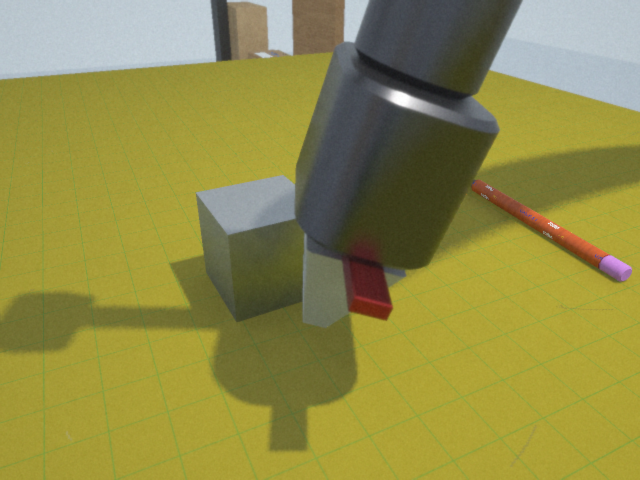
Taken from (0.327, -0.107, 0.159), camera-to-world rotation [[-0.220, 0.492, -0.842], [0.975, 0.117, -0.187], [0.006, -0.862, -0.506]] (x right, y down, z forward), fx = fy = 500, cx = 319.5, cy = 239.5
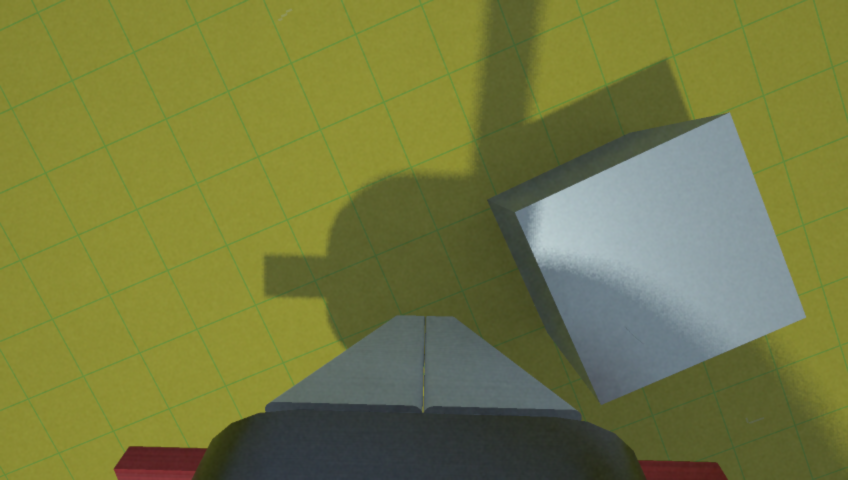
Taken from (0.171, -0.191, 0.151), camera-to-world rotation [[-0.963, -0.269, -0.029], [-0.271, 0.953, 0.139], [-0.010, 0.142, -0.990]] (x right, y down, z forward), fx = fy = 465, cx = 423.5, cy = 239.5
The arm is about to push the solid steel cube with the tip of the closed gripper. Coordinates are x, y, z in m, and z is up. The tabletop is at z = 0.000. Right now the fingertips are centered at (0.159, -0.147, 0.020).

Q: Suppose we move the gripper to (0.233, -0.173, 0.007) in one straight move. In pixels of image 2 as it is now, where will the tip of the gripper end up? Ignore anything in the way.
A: (218, 172)

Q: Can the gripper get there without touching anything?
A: Yes
